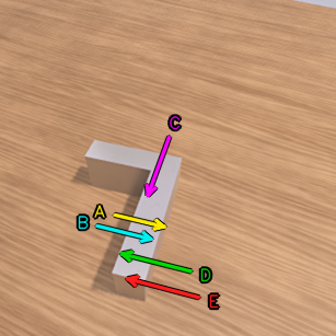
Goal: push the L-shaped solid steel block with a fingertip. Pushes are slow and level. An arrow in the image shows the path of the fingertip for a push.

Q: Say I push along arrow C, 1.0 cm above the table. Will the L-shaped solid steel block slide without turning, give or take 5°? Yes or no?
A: Yes
